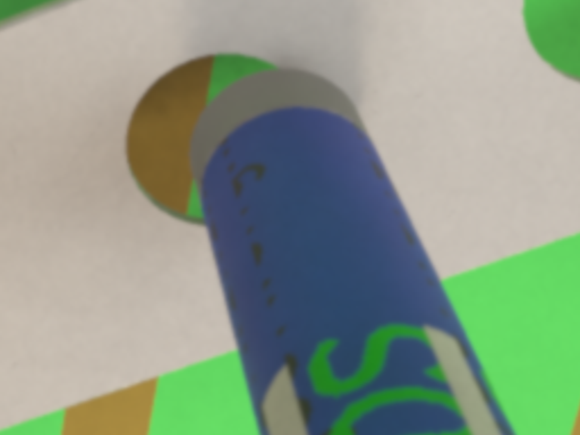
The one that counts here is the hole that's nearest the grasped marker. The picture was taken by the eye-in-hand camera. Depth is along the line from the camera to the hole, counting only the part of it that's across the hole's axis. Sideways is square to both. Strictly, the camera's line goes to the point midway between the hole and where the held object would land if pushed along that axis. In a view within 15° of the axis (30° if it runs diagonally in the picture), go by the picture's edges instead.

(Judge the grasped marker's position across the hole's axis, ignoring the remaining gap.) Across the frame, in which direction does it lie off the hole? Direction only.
right
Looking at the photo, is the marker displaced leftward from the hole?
No
